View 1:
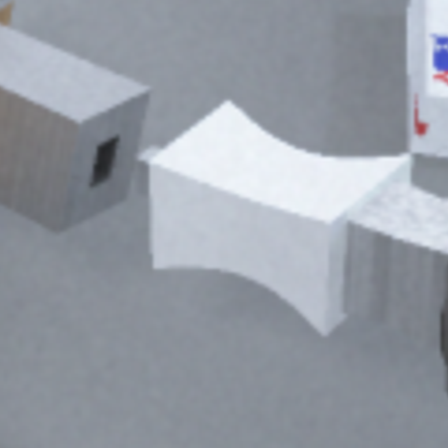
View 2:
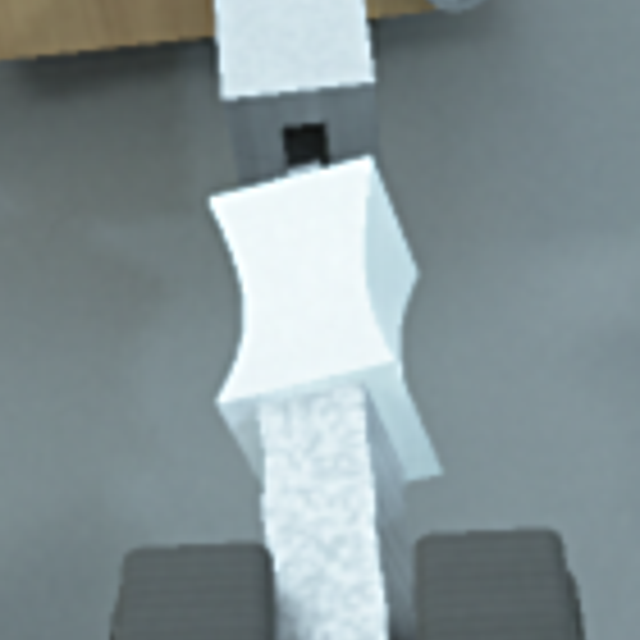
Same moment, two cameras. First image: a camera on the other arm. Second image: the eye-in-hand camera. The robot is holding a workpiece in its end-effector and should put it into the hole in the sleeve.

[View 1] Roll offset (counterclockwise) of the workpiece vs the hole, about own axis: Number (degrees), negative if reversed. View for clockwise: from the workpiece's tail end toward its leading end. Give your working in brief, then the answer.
Across its leading end, its midline runs from (143, 151) to (144, 186)
Matched to the hole, that would run from (145, 150) to (141, 188)
So it's rolled about 12° counterclockwise
Answer: 12

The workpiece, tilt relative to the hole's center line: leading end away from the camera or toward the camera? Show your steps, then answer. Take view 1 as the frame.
If it were straight, the workpiece would be seen about 62° from end-on
It's seen about 59° from end-on
Its tail end leans 62 - 59 = 3° toward the camera, so its leading end points away from the camera
Answer: Away

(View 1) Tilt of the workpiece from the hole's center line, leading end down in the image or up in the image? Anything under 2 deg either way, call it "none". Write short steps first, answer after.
Leading end at (143, 169)
30 mm back along its center line: (411, 262)
If it were straight, that would be at (404, 291)
The difference has a component of 29.6 px up in the image
At about 11.14 px/mm, that's 29.6 / 11.14 = 2.7 mm
Its tail end leans asin(2.7 / 30) = 5° that way, so its leading end points down in the image
Answer: Down
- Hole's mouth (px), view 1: (104, 162)
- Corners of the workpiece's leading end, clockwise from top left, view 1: (135, 157), (151, 145), (152, 180), (136, 193)
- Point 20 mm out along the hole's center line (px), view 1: (264, 237)
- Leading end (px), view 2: (311, 184)
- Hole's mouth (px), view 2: (306, 146)
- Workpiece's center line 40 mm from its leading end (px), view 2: (347, 610)
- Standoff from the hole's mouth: 4.8 mm
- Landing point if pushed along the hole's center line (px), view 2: (306, 137)
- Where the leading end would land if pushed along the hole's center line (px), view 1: (107, 152)
